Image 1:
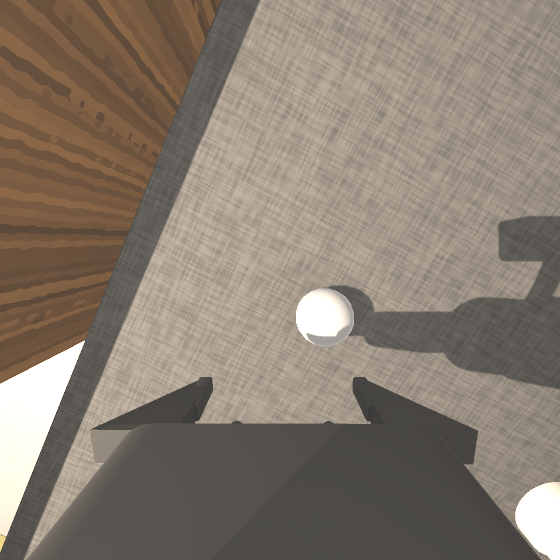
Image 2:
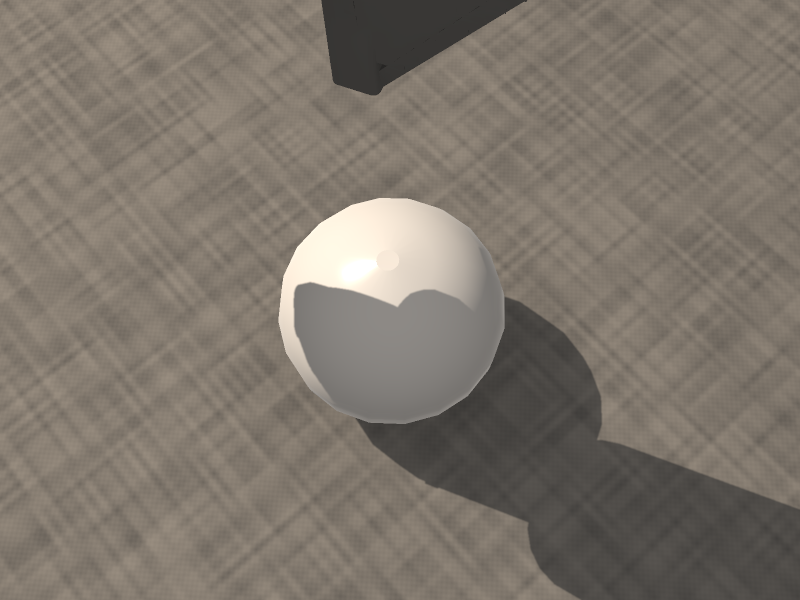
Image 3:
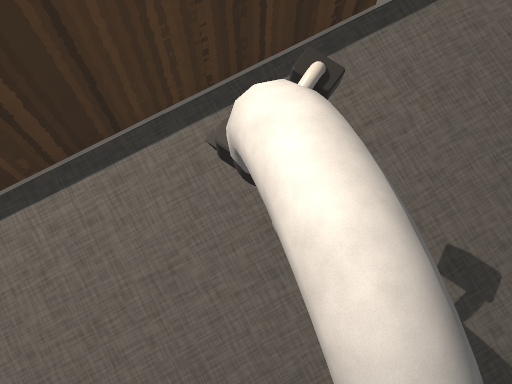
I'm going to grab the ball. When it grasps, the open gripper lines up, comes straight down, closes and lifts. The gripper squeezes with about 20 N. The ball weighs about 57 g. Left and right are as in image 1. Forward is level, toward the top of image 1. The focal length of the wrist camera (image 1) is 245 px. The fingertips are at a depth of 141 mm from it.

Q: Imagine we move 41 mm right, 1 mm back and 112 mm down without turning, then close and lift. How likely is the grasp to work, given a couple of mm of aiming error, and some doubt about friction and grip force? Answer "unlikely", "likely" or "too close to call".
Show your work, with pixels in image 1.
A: Open fingertips: (283, 321) and (362, 321)
Their height above the table: 22 mm
Way in: clear.
The fingers overlap it by 34 mm from their tips.
Width at the pads: 55 mm
Once gripped, the pads press on it head-on.
Weight: about 57 g
Center of mass: (324, 316), 7 mm horizontally from the middle of where it's gripped
The pads can hold that.
Answer: likely

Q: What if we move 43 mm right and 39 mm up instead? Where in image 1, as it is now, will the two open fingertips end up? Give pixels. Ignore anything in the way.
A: (290, 438) and (483, 439)

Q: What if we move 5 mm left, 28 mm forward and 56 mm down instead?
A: (225, 309) and (328, 309)
